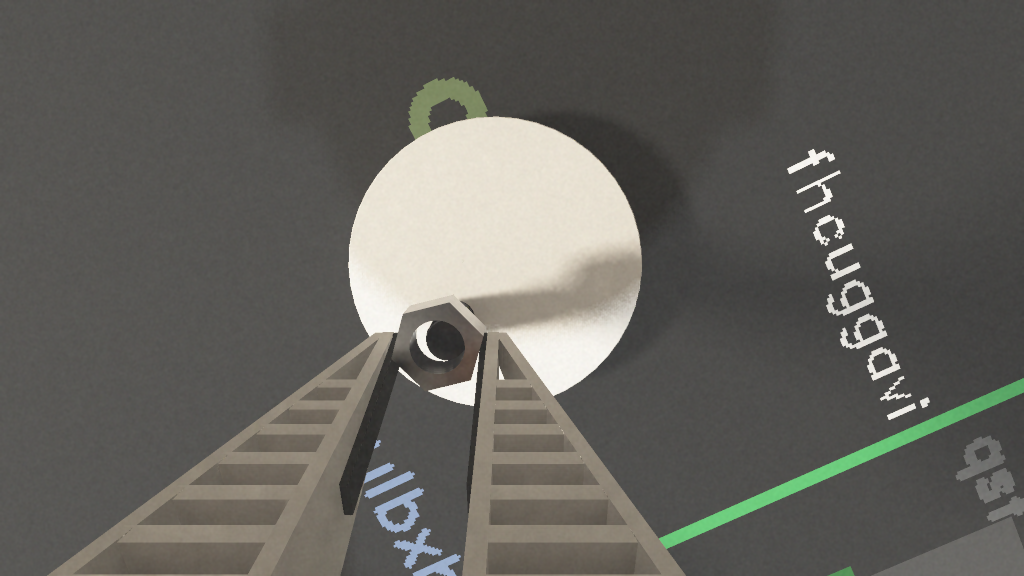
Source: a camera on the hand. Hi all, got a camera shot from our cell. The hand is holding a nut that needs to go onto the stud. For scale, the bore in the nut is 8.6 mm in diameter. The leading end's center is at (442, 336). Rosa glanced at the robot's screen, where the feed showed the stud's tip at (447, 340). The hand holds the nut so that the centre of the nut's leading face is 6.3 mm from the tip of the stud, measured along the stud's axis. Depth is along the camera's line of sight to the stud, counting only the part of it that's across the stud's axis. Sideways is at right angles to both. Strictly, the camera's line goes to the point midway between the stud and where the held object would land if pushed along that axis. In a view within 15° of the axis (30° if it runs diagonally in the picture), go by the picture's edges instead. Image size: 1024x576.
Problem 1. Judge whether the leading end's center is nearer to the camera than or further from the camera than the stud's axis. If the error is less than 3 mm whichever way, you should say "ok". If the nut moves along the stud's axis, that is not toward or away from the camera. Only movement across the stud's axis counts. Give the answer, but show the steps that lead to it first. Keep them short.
Leading end at (442, 336), stud at (447, 340)
Gap along the axis ≈ 6.3 mm
Pushed straight on, it lands at (446, 327)
Its miss has a component of 11.3 px nearer to the camera
Scale that way ≈ 5.48 px/mm
Offset = 11.3 / 5.48 = 2.1 mm
=> ok
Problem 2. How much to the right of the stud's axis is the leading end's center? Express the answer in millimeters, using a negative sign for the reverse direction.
-1.1
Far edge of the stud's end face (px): (439, 359)
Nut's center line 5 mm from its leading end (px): (438, 344)
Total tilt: 0°
